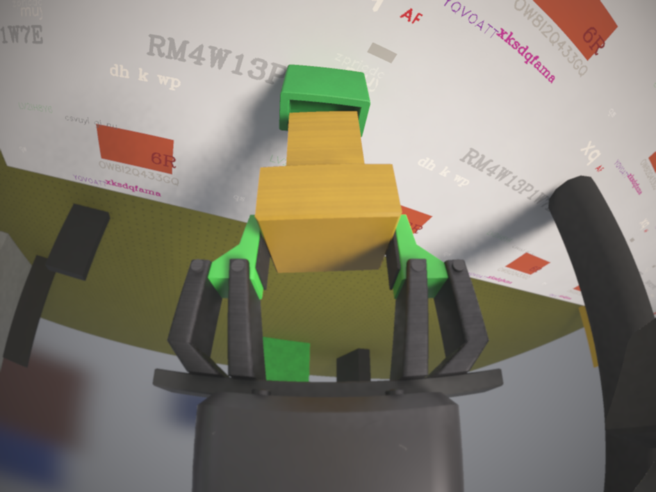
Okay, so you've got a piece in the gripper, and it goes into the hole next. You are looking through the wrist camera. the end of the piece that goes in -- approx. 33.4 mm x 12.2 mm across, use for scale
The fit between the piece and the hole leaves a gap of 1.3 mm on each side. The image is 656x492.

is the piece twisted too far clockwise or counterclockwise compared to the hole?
counterclockwise

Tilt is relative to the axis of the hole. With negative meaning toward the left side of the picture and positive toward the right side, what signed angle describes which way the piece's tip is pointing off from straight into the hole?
-2°

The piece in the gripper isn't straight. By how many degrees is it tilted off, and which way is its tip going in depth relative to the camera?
7°, tip toward the camera

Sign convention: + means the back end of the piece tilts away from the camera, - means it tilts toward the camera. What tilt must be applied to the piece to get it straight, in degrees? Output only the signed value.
-7
